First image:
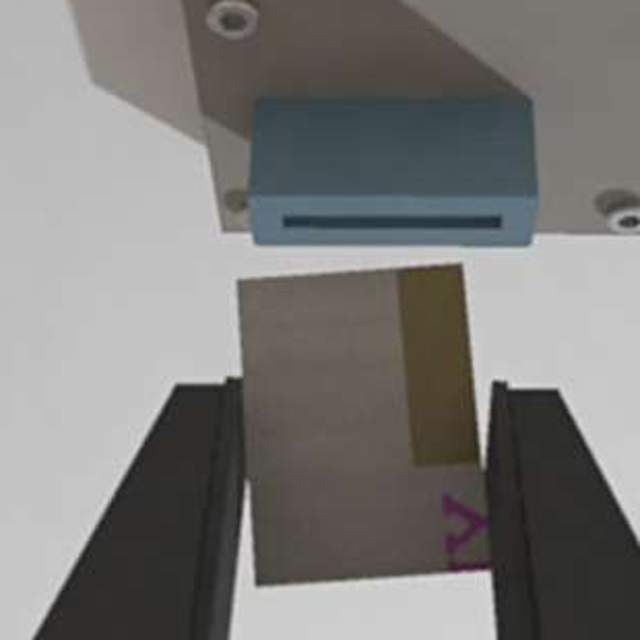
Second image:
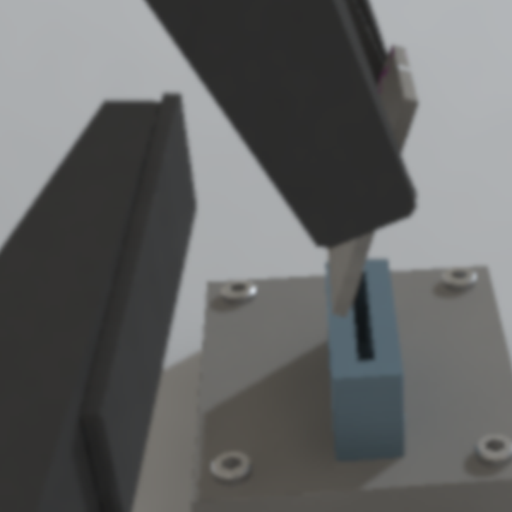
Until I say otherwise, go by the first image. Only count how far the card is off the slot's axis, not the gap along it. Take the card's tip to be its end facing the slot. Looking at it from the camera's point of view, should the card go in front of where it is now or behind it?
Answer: behind
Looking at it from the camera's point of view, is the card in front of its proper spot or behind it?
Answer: front
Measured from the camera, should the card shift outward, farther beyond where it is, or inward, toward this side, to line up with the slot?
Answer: Outward
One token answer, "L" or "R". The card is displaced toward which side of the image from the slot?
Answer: L
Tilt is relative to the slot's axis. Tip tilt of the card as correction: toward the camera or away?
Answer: As correction, the tip should be tilted 19° away from the camera.
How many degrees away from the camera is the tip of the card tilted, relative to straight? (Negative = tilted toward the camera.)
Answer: -19°
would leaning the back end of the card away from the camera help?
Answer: no
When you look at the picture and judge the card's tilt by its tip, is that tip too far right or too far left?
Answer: The tip is too far left.
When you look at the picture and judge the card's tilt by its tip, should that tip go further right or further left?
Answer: The tip should go further right.
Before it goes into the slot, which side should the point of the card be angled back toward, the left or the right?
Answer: It should be angled back toward the right.
